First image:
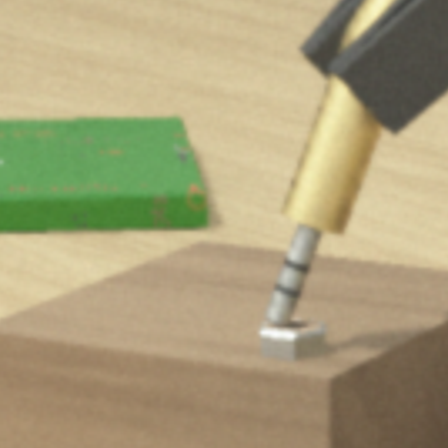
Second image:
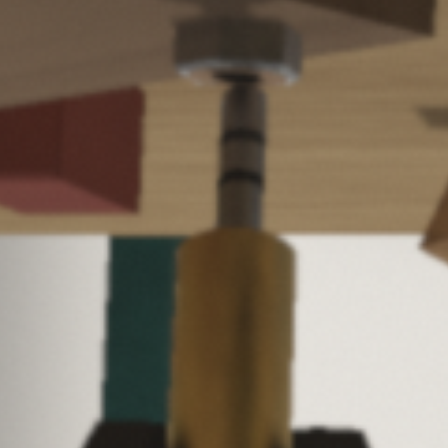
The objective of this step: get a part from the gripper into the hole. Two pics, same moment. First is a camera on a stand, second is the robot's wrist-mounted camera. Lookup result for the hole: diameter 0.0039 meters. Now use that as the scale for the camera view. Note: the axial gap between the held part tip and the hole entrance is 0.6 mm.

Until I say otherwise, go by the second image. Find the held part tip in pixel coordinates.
(244, 91)
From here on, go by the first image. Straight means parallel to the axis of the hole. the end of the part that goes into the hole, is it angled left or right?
left
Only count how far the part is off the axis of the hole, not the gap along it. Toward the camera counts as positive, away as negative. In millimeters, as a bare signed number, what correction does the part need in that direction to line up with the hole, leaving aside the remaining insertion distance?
-1.2
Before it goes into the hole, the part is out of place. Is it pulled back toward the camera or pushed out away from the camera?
Pulled back
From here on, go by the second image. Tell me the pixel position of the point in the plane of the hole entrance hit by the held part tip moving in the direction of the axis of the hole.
(245, 84)
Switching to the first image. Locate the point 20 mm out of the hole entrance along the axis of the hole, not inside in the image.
(292, 175)
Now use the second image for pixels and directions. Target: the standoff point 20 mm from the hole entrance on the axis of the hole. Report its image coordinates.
(225, 344)
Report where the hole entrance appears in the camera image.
(237, 77)
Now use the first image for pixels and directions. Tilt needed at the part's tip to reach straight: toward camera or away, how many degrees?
Away, 5°
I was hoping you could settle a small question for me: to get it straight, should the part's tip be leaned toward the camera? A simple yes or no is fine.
No
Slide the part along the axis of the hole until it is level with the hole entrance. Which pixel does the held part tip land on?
(275, 328)
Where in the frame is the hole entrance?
(293, 325)
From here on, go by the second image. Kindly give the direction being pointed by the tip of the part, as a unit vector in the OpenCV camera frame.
[0.03, -0.92, 0.39]
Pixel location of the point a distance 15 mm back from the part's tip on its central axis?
(237, 267)
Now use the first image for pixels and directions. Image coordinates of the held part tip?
(275, 323)
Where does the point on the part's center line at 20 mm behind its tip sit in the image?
(328, 179)
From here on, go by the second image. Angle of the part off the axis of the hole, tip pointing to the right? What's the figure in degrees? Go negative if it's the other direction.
0
